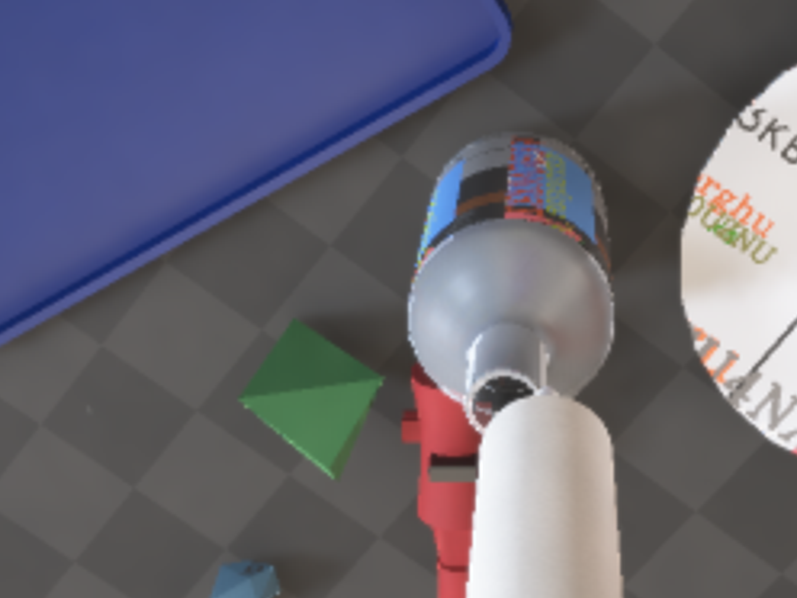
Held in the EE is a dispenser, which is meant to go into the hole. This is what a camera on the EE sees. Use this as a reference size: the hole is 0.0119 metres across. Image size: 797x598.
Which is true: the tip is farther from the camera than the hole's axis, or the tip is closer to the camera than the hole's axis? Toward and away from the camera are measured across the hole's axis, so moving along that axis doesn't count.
Closer

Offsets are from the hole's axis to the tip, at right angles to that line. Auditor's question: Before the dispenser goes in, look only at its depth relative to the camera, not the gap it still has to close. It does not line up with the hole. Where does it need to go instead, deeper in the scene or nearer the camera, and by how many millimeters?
Deeper in the scene, 18.2 mm

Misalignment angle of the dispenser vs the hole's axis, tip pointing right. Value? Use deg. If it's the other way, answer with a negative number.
0

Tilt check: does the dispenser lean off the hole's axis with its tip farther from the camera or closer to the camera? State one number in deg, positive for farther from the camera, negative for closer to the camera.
0
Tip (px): (547, 391)
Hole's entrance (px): (504, 405)
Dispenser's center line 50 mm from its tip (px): (545, 571)
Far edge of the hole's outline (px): (503, 434)
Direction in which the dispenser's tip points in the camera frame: [0.05, -0.34, 0.94]
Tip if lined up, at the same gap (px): (499, 489)
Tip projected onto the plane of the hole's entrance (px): (548, 316)
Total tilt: 0°
